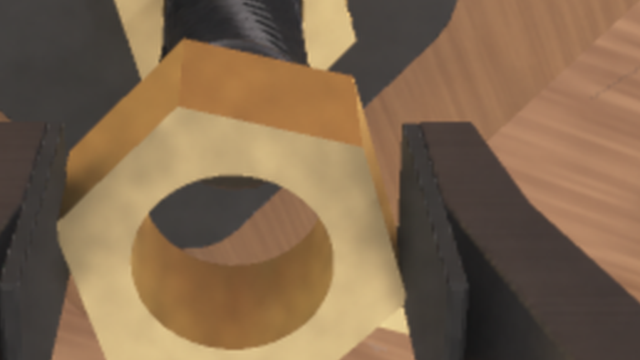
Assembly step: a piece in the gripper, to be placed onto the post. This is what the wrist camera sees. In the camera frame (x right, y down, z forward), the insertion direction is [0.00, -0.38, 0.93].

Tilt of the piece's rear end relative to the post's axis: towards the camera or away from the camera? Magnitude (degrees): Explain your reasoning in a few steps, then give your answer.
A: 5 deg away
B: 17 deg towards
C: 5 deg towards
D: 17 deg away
If it were straight, the piece would be seen about 23° from end-on
It's seen about 28° from end-on
Its rear end leans 28 - 23 = 5° away from the camera, so its leading end points towards the camera
Final answer: A

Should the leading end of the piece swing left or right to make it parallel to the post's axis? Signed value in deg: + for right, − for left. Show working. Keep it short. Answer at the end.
Leading end at (234, 185)
10 mm back along its center line: (232, 242)
If it were straight, that would be at (234, 231)
The difference has a component of 1.2 px left
At about 12.05 px/mm, that's 1.2 / 12.05 = 0.1 mm
Its rear end leans asin(0.1 / 10) = 1° that way, so its leading end points right
Final answer: -1

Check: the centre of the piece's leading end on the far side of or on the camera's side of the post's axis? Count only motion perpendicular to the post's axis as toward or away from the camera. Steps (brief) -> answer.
Leading end at (234, 185), post at (233, 117)
Gap along the axis ≈ 13.0 mm
Pushed straight on, it lands at (233, 133)
Its miss has a component of 15.7 px away from the camera
Scale that way ≈ 9.75 px/mm
Offset = 15.7 / 9.75 = 1.6 mm
Final answer: far side

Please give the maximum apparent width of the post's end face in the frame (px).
151

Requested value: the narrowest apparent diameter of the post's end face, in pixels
141

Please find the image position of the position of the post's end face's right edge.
(308, 117)

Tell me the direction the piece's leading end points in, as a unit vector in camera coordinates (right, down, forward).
[0.01, -0.47, 0.88]

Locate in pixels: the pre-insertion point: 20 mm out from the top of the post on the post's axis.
(233, 200)

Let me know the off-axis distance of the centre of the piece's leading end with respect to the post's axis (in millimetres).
1.6

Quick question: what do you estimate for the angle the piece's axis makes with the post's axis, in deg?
6
